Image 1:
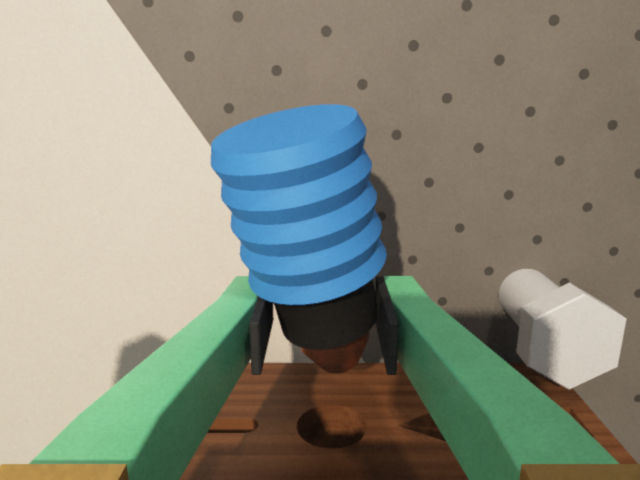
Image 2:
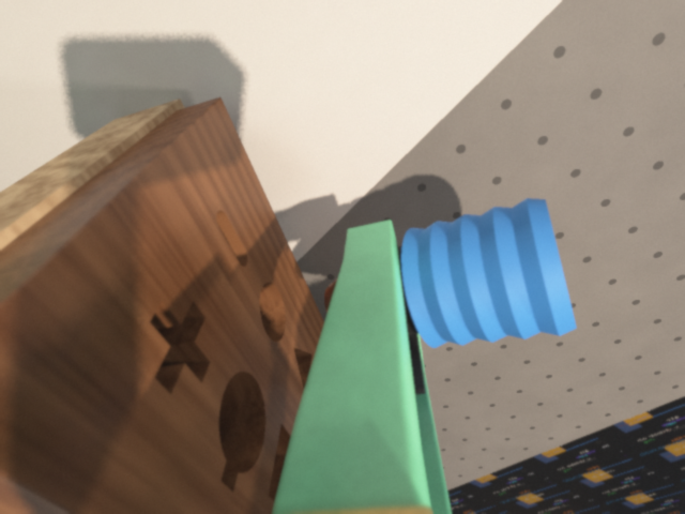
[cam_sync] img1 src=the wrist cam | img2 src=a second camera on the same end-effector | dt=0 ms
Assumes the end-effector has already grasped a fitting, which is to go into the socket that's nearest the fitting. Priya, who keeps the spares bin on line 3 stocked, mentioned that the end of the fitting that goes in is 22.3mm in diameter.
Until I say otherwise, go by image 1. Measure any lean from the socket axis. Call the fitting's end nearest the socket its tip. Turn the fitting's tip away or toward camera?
toward
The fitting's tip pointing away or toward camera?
away
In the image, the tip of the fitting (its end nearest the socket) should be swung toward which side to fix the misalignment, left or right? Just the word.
left
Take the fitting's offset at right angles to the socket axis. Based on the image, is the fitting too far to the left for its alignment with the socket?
No
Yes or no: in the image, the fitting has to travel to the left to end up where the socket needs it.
Yes
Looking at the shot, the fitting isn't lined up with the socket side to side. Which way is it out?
Right
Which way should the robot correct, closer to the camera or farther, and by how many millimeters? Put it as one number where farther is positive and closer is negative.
-1.9 mm
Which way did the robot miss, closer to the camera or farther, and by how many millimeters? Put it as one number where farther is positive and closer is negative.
+1.9 mm
